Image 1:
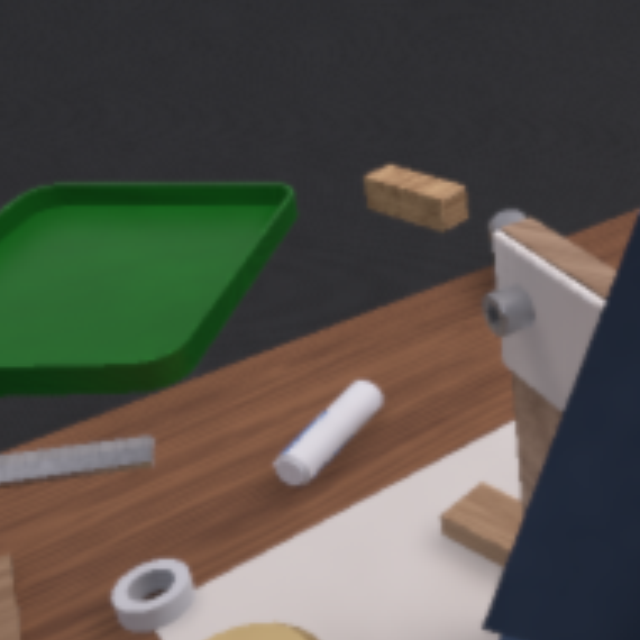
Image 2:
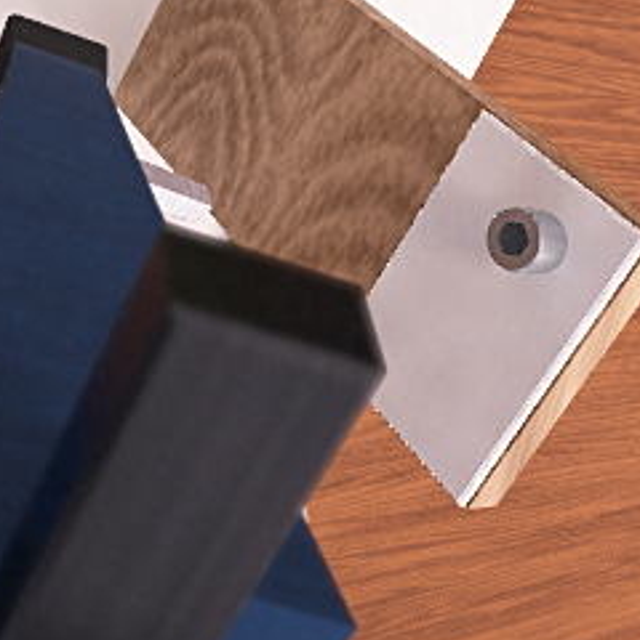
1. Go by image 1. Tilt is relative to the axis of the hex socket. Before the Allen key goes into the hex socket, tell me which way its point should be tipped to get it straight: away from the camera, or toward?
Away
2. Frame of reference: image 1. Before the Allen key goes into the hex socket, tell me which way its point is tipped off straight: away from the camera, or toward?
Toward
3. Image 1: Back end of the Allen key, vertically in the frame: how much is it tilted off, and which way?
16°, up
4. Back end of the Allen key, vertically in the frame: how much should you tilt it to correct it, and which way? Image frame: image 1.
16°, down
